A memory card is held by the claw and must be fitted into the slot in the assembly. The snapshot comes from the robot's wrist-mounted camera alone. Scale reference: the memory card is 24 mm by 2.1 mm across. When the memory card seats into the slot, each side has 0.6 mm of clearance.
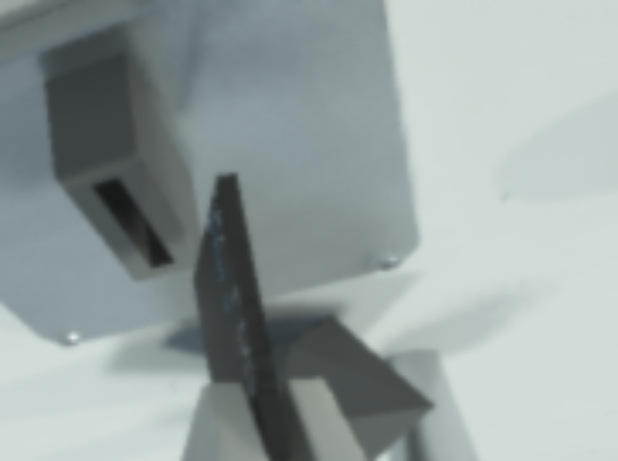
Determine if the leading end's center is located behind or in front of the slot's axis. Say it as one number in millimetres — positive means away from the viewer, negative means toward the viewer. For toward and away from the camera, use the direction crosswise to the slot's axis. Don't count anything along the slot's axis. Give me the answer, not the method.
-6.1
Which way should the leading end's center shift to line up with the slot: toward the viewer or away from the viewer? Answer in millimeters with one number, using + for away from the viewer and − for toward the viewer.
+6.1
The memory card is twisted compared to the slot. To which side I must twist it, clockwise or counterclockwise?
Counterclockwise
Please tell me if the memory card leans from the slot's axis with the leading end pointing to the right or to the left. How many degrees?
Left, 1.2°
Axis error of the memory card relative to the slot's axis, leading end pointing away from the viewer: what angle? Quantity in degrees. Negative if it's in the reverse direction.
+0.9
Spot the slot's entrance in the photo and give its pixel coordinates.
(136, 226)
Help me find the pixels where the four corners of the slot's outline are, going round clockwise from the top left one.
(90, 185), (118, 176), (176, 262), (151, 269)
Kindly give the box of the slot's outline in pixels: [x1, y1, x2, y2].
[90, 176, 176, 269]
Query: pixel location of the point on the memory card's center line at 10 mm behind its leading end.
(226, 306)
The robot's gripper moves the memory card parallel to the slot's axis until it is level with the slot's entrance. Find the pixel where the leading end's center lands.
(205, 188)
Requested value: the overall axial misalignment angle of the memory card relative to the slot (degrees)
1.5°
